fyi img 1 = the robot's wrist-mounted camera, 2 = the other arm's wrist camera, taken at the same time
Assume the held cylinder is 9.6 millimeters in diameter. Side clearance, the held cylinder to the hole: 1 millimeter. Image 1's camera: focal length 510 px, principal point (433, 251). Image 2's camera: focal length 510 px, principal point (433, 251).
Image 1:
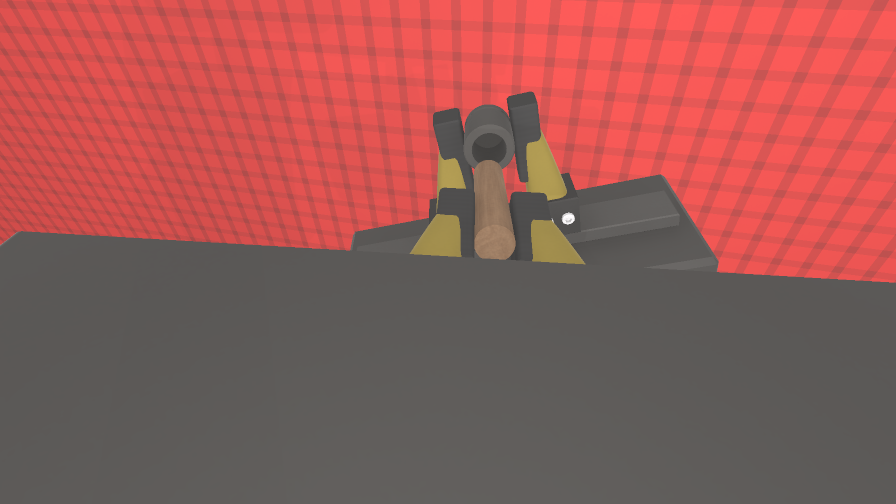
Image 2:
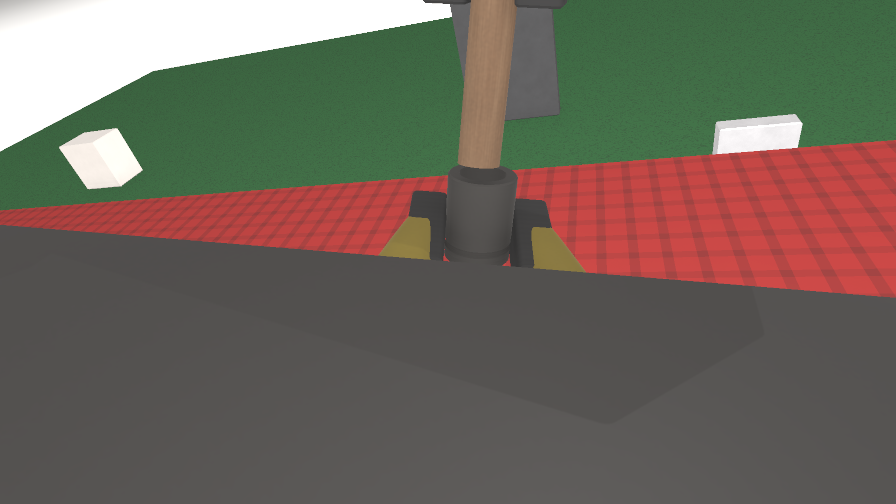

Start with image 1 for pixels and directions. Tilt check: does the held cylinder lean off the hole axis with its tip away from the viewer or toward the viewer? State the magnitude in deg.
Away, 8°

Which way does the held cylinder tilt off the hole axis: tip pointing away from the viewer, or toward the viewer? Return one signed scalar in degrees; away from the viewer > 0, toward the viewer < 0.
+8

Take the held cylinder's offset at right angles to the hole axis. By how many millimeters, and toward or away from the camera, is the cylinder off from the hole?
7 mm away from the camera.

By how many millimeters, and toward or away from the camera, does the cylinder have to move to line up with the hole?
7 mm toward the camera.

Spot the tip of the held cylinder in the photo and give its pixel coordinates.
(488, 174)

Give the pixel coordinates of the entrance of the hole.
(489, 149)

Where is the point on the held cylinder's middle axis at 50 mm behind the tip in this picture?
(493, 233)

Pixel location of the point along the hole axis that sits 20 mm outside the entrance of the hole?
(490, 174)

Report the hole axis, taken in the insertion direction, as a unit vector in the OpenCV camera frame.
[0.07, -0.54, 0.84]

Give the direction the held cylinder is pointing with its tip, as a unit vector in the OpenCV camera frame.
[0.07, -0.43, 0.90]

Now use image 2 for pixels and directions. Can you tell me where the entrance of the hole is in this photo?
(482, 173)

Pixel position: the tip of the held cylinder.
(478, 164)

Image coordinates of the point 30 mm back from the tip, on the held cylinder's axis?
(492, 20)

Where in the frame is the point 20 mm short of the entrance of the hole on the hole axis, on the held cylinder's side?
(489, 88)

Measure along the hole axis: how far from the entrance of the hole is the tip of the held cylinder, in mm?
4 mm

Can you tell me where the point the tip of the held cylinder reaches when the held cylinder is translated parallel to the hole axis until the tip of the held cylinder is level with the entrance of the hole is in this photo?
(477, 182)

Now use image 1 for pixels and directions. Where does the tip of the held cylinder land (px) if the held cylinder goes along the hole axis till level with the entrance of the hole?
(487, 168)

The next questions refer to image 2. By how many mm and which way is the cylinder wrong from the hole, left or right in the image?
1 mm left

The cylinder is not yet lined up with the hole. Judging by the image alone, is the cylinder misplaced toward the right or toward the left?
Toward the left
